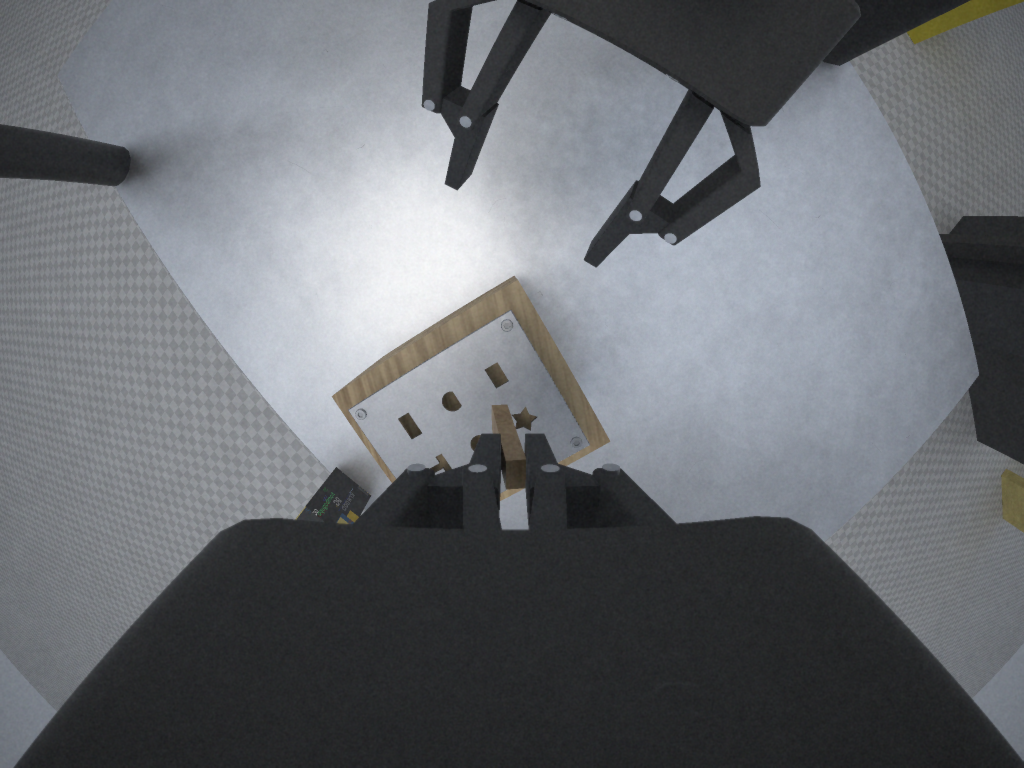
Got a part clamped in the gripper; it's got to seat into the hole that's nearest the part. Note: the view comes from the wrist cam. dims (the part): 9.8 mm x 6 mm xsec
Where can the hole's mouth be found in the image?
(496,375)

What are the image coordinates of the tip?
(499,416)

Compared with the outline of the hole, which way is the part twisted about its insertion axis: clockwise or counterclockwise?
It's twisted clockwise.

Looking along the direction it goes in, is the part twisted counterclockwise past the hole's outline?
No.

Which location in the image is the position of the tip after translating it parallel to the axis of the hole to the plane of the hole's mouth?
(501,382)

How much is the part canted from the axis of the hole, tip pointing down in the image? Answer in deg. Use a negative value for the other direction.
-4

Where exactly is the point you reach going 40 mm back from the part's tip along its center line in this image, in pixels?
(513,465)

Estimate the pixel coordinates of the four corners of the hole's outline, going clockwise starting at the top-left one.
(484,369), (497,362), (509,381), (496,388)

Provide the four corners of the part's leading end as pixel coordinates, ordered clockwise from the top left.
(491,405), (507,404), (507,428), (491,428)

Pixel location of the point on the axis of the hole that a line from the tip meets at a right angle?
(493,407)

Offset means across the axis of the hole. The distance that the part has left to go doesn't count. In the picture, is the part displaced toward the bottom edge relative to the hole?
Yes

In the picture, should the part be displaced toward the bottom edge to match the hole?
No

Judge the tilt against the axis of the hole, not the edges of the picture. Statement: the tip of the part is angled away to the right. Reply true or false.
false
